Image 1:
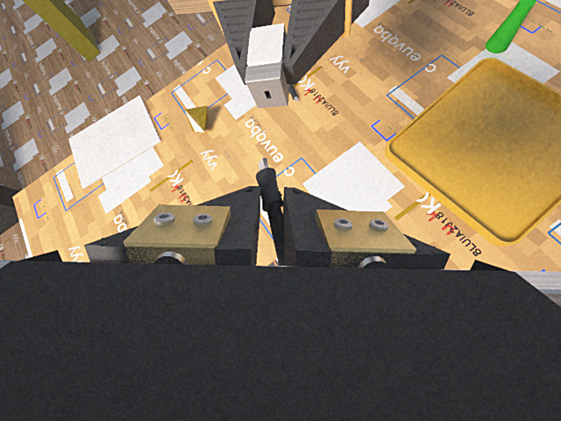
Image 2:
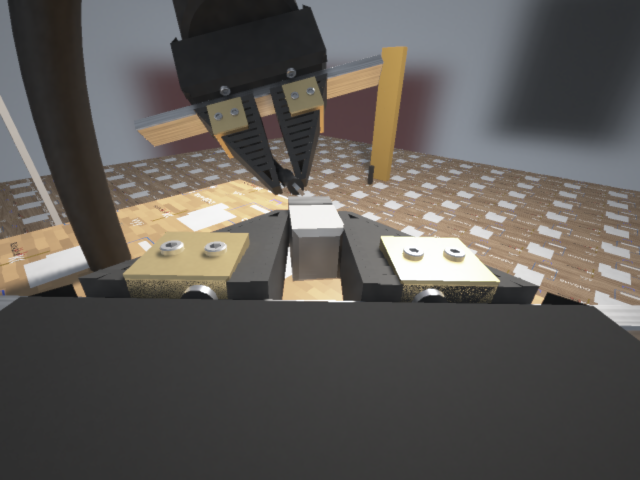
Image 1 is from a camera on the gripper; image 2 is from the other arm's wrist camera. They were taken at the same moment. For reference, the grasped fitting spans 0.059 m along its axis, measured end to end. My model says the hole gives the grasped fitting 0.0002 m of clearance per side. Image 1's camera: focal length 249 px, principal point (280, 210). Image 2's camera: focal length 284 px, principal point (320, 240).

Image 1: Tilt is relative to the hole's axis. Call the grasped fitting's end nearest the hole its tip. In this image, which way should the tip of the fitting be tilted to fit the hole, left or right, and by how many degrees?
Right, 15 degrees

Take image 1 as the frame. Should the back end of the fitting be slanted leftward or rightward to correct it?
It should be slanted leftward.

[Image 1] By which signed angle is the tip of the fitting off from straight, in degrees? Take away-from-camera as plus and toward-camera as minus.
+12°

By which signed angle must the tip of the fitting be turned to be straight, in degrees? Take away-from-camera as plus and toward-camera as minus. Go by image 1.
-12°

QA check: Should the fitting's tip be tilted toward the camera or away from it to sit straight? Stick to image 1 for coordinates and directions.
The tip should be tilted 12° toward the camera.

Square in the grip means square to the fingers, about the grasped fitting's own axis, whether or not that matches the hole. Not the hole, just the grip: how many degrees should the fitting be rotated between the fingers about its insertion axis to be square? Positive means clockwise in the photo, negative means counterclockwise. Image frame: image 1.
-22°

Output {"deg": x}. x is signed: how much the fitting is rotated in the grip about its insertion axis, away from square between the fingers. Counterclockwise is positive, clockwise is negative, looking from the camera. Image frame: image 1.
{"deg": -22}

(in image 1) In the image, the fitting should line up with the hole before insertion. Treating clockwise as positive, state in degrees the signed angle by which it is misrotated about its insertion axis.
+39°

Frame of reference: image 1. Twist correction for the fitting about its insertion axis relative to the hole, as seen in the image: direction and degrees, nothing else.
counterclockwise 39°
